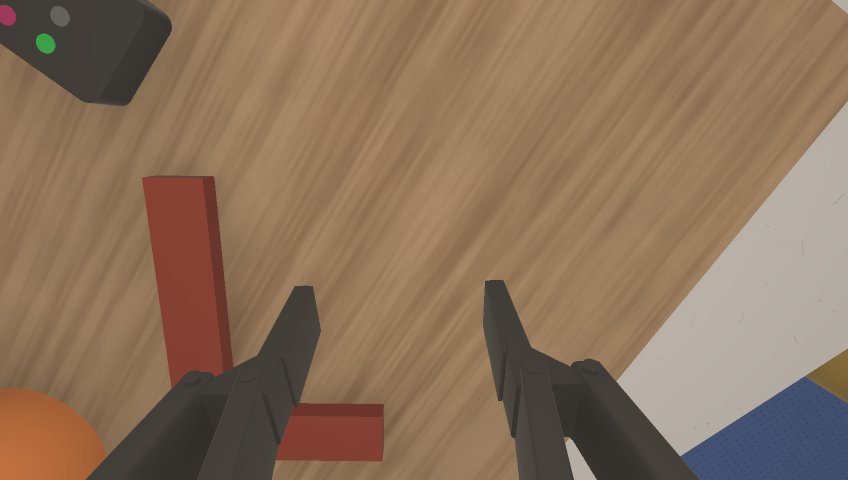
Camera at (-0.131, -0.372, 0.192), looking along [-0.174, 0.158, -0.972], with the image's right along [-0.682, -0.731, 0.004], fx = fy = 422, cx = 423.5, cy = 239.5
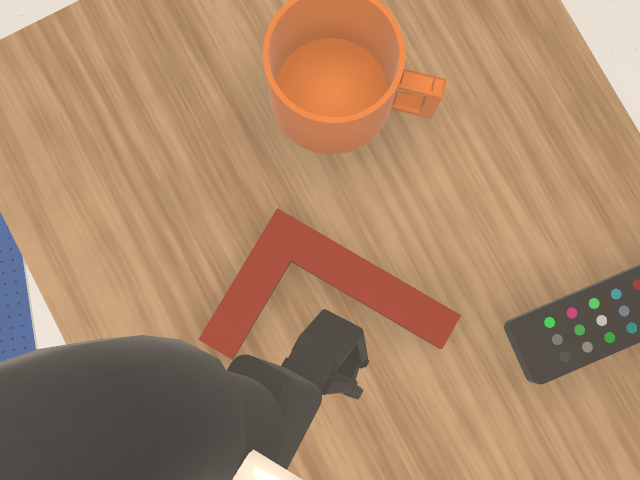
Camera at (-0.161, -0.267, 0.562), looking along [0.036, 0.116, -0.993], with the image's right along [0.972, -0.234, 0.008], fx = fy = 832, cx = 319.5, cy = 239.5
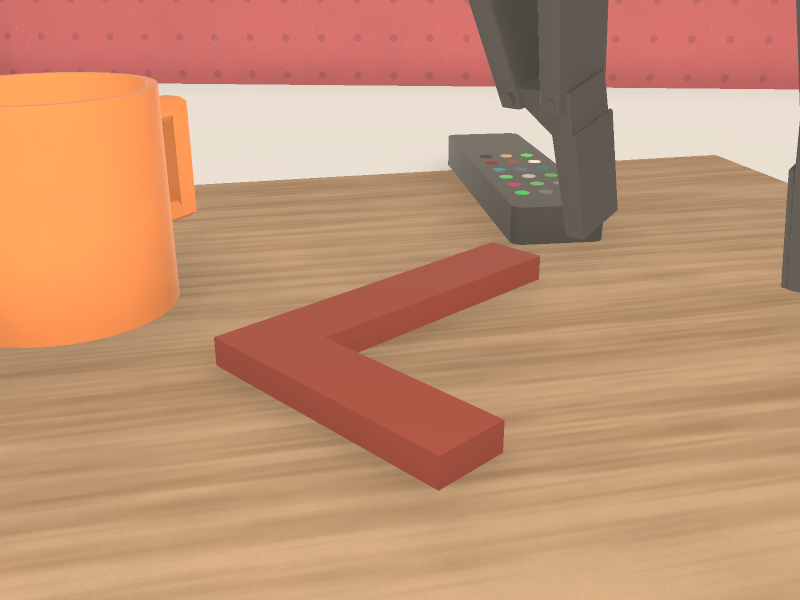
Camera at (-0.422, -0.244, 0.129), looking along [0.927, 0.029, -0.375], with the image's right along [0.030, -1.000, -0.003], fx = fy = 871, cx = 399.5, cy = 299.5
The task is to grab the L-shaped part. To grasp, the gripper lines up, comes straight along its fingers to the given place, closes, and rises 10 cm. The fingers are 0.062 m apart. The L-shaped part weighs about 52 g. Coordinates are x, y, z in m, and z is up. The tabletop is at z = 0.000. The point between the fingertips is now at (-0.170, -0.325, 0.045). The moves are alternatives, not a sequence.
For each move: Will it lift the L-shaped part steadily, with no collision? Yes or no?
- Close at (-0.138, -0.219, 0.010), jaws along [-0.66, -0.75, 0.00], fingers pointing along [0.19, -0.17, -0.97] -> Yes
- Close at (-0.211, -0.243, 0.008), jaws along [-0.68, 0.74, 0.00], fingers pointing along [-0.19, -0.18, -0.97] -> Yes
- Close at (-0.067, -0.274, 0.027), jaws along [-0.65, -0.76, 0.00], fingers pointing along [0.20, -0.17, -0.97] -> No
